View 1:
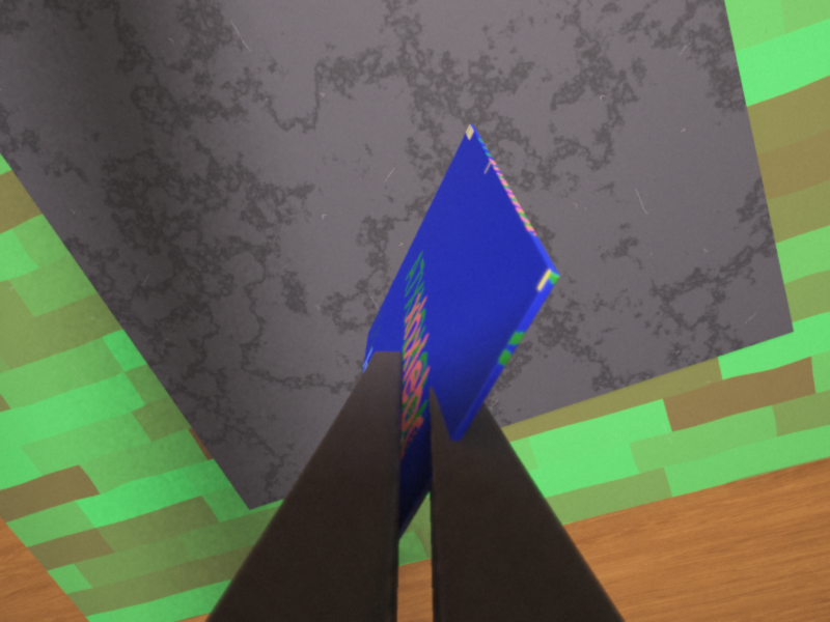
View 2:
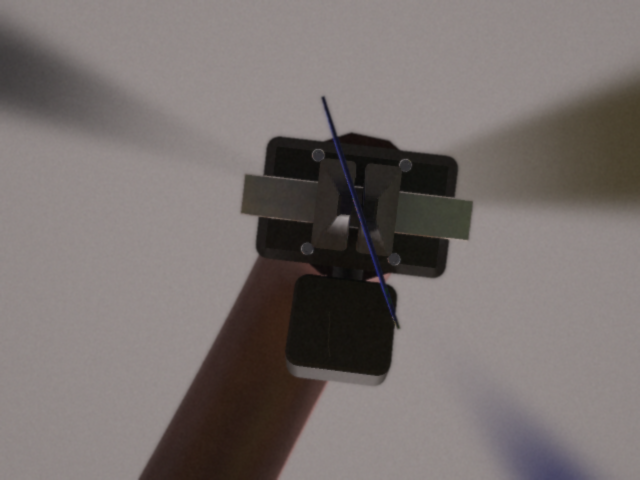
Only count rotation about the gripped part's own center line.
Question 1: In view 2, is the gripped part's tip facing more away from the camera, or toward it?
Toward
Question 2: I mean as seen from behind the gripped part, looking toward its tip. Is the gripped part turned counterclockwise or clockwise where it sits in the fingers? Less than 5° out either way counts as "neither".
Clockwise
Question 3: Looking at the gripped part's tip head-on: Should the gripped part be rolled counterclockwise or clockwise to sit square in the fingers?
Clockwise
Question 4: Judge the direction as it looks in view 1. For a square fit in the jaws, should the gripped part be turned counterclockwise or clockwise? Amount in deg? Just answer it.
25.0° counterclockwise
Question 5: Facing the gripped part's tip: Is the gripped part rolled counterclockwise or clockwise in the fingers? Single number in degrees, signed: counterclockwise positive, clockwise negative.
25.0
